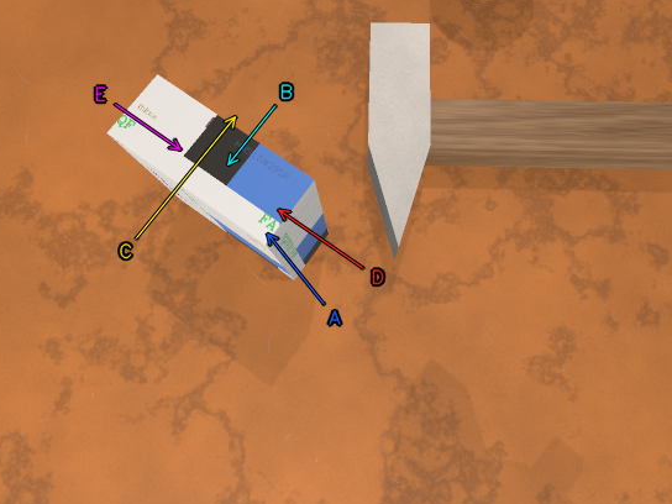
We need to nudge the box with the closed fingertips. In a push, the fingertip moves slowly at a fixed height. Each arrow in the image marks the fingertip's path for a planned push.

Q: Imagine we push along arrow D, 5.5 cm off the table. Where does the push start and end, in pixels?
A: From (362, 267) to (279, 210)

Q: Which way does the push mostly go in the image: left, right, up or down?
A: left

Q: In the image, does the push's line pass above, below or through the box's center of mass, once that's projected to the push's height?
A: Through it

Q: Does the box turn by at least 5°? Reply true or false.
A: false
